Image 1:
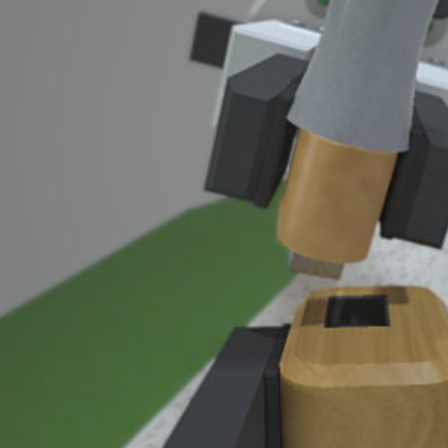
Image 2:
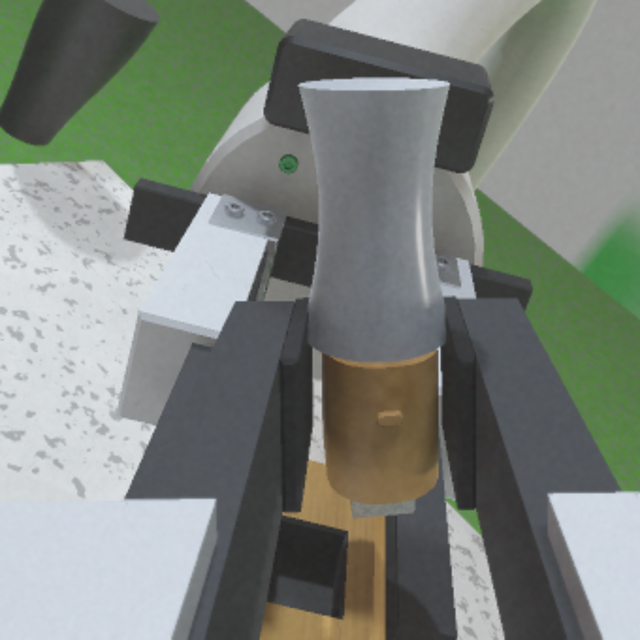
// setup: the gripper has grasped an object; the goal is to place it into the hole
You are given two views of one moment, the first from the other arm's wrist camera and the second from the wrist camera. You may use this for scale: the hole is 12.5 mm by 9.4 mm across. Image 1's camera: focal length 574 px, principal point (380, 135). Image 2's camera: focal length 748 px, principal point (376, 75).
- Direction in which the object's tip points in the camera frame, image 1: [-0.26, 0.94, 0.21]
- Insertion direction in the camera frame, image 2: [-0.27, 0.94, 0.19]
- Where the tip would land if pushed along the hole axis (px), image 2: (358, 551)
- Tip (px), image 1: (313, 259)
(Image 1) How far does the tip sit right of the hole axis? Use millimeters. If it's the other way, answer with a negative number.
-6.9
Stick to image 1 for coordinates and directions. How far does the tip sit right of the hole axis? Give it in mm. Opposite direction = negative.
-6.9
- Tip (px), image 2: (378, 490)
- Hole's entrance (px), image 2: (307, 563)
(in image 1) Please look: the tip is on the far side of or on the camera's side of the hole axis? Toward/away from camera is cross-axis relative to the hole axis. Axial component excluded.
Camera's side
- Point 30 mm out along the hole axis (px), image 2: (368, 361)
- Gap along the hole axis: 9.9 mm
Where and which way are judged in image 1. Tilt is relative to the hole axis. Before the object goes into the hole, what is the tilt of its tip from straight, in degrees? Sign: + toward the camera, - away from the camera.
-9°
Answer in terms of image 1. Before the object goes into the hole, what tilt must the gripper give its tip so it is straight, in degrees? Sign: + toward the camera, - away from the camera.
+9°
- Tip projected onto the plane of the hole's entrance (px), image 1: (315, 320)
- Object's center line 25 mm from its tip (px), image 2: (376, 305)
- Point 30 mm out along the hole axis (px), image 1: (354, 130)
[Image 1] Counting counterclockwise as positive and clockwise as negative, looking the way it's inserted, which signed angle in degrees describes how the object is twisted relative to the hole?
7°
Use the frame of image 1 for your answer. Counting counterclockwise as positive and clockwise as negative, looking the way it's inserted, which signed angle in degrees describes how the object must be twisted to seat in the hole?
-7°
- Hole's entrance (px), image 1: (357, 310)
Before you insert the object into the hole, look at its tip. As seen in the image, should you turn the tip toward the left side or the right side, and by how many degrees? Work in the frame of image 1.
The right side, 15 degrees
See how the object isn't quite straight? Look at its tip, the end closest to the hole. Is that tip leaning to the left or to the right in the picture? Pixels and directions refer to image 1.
Left
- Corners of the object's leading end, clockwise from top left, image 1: (291, 241), (335, 249), (338, 280), (289, 271)
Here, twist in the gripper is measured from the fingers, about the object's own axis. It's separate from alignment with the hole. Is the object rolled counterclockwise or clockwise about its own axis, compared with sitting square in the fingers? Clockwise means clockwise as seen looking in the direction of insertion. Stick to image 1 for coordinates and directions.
Counterclockwise
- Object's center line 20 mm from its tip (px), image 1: (345, 140)
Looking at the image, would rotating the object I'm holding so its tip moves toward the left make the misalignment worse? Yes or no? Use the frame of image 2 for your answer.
No
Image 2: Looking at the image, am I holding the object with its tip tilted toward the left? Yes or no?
No
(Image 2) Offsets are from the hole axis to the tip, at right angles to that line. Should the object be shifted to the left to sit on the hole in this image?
Yes
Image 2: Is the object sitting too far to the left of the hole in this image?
No
